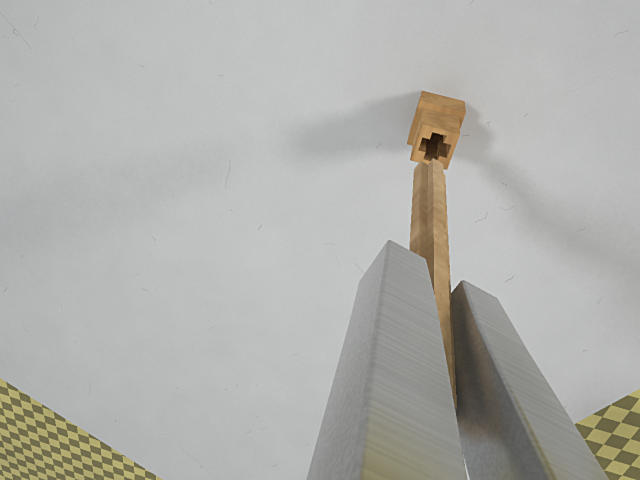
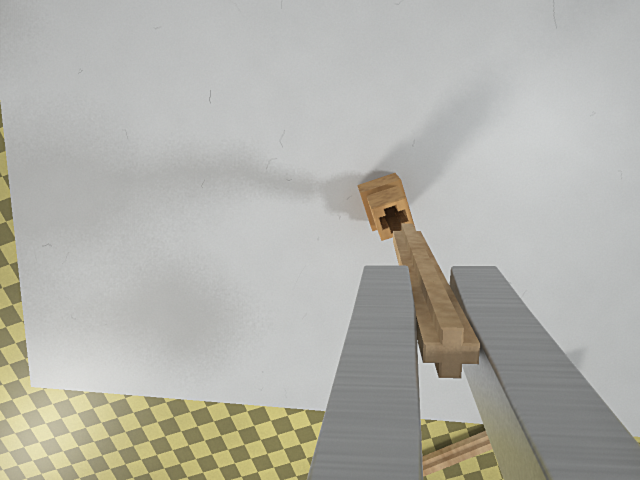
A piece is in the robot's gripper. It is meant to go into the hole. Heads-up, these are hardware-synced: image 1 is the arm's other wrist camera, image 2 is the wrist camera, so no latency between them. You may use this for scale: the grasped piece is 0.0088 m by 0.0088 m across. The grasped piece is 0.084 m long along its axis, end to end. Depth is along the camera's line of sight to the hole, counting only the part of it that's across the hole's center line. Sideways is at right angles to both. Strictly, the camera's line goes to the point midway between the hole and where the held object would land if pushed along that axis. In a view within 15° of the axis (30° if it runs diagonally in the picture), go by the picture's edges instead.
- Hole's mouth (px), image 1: [434, 147]
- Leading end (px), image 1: [429, 171]
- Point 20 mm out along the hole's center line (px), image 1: [433, 169]
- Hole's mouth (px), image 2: [393, 219]
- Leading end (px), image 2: [406, 236]
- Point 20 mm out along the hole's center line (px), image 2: [402, 235]
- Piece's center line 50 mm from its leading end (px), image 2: [425, 285]
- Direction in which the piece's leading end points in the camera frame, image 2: [0.11, -0.23, 0.97]
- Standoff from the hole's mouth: 22 mm
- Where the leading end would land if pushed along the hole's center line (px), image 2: [396, 218]
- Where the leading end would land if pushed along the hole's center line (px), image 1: [431, 147]
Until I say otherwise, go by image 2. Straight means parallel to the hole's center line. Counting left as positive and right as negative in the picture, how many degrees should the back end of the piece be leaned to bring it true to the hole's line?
-2°
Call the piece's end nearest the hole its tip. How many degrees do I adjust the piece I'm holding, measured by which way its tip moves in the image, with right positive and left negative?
-2°
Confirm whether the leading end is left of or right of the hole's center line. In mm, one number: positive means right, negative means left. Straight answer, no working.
1
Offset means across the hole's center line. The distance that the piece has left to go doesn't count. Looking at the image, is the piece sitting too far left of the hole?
No
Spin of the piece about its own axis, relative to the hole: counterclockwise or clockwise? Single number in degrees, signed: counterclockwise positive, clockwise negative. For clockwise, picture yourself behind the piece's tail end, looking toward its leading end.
-17
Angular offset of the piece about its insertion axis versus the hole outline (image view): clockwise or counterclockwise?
clockwise
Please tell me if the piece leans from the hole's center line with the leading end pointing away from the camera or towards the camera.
Away
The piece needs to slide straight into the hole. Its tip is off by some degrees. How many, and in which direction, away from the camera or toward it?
6 degrees, away from the camera.
